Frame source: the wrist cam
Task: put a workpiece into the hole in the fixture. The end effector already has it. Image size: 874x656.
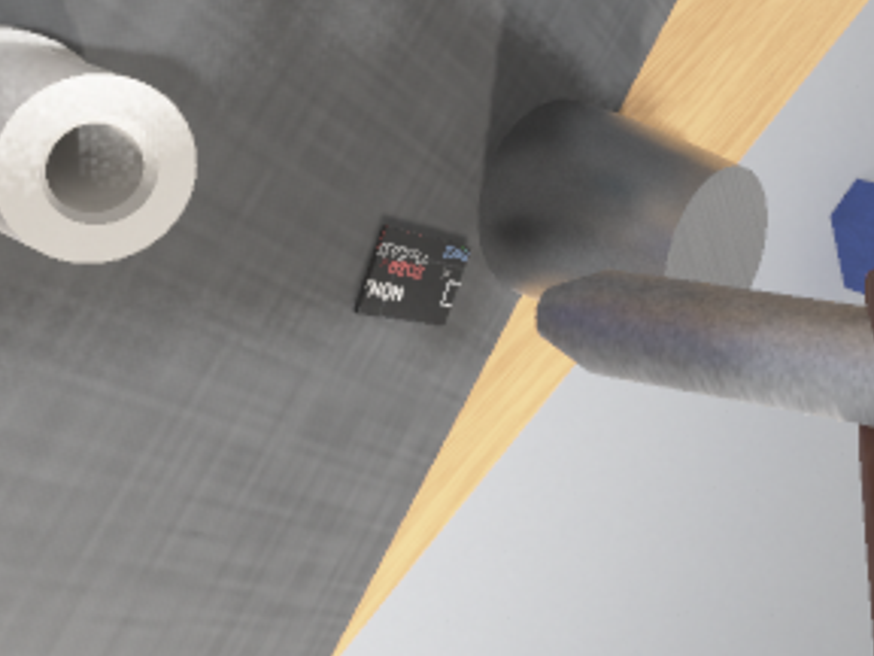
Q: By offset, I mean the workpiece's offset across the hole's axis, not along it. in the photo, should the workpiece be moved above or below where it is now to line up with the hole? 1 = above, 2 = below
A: 2
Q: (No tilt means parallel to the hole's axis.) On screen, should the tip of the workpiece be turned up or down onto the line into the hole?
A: up
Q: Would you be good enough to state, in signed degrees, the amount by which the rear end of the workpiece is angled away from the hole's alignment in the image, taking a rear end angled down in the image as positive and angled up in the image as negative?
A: -10°
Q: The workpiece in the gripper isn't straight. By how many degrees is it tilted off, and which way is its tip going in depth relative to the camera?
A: 4°, tip toward the camera
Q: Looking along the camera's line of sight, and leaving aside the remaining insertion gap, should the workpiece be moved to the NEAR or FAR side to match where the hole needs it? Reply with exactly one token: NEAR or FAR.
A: NEAR
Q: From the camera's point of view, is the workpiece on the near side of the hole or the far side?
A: The far side.
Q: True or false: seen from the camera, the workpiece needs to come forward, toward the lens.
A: True
